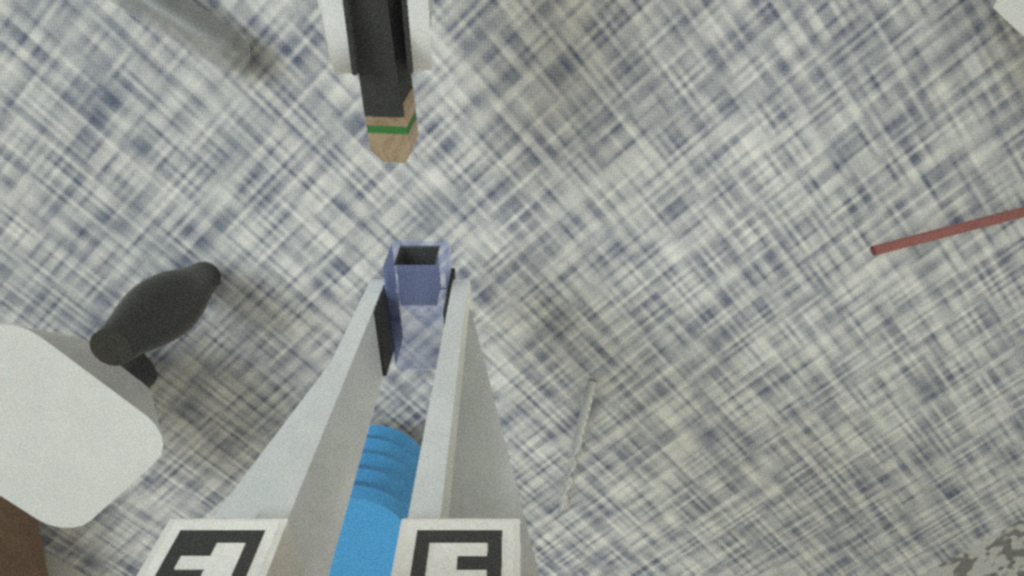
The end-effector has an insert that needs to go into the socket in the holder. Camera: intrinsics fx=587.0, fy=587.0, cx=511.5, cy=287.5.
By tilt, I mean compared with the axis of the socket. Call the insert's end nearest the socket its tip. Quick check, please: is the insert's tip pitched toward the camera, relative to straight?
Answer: No

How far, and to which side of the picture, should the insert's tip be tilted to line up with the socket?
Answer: 2° to the left

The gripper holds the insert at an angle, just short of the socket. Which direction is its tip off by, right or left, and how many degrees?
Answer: Right, 2 degrees

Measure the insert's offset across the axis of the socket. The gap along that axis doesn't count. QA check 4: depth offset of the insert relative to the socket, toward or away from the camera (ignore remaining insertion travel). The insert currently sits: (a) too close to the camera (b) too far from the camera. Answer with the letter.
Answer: b

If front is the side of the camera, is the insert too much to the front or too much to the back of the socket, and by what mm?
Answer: Too much to the back, 4.6 mm.

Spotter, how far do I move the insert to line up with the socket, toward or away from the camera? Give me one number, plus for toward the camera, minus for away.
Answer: +4.6 mm

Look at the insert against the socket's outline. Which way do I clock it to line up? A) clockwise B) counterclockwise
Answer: B

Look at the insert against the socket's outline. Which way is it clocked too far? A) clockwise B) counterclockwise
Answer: A

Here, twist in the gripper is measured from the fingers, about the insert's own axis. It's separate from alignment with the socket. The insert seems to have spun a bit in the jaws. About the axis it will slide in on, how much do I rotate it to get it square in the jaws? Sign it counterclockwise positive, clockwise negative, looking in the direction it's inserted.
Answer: 15°

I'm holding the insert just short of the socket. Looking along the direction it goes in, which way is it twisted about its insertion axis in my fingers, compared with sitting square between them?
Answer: Clockwise

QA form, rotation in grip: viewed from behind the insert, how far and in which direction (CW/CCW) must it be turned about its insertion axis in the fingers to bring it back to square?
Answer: 15° CCW

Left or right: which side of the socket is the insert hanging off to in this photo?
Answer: left

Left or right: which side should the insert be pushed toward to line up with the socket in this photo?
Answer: right

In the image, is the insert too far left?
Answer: Yes
